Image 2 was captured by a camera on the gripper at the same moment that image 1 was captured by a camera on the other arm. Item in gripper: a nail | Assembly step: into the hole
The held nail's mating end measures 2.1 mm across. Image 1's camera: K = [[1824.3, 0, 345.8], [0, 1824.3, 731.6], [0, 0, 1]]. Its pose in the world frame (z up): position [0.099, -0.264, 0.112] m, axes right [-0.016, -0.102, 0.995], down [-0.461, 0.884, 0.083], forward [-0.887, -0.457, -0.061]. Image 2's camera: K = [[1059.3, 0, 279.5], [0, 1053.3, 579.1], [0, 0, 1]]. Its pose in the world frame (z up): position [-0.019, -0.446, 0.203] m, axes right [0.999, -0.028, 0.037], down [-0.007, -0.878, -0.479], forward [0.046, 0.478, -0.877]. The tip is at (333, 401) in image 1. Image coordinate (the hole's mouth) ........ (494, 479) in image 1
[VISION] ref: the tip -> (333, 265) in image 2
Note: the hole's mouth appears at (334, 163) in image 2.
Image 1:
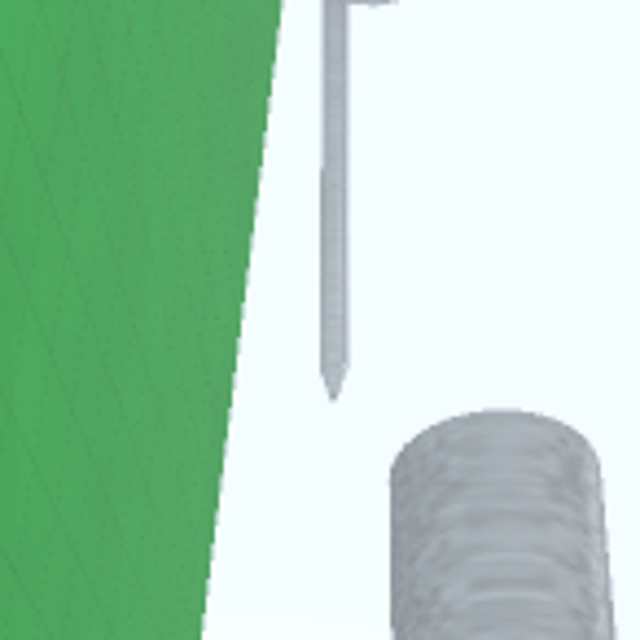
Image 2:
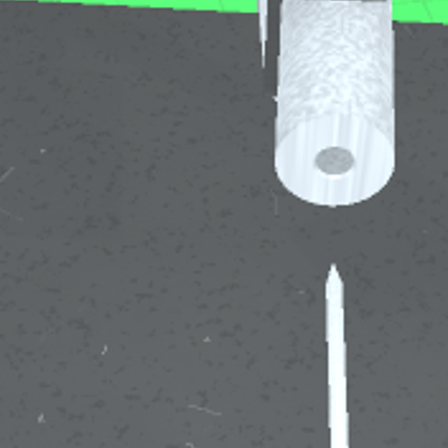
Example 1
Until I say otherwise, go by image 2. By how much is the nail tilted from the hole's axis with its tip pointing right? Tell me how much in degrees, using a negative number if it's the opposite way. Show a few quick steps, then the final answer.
Tip at (333, 265)
20 mm back along its center line: (337, 395)
If it were straight, that would be at (331, 395)
The difference has a component of 5.9 px right
At about 8.1 px/mm, that's 5.9 / 8.1 = 0.7 mm
Its back end leans asin(0.7 / 20) = 2° that way, so its tip points left
Final answer: -2

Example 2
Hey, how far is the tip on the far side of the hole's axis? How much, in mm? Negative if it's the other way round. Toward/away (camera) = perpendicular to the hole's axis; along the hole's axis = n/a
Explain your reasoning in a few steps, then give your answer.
Image 2: tip at (333, 265), hole at (334, 163)
Image 1: tip at (333, 401), hole at (494, 479)
Let g be the gap along the axis, d the offset away from image 2's camera, and s the offset to the right in image 2
s ≈ 0.0 mm
In image 2 it looks 12.5 mm out along the axis: 0.71 g + 0.7 d = 12.5
In image 1 it looks -11.1 mm across the axis (right is positive): -0.99 d + 0.16 s = -11.1
Solving: g = 6.6 mm, d = 11.2 mm
Final answer: 11.2

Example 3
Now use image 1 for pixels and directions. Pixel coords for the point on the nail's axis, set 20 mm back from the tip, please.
(334, 194)

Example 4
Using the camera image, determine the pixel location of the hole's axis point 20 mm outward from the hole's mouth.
(483, 269)

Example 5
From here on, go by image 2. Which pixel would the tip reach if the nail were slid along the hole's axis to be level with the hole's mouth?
(333, 226)

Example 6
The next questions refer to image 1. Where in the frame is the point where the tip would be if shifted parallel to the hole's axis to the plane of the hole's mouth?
(332, 473)

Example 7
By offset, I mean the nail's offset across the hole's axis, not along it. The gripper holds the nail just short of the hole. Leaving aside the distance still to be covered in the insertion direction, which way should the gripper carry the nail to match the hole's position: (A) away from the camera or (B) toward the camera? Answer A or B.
A

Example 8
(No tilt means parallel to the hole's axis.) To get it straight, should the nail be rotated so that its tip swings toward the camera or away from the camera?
Toward the camera

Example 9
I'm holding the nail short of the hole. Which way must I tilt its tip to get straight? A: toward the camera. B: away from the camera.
A
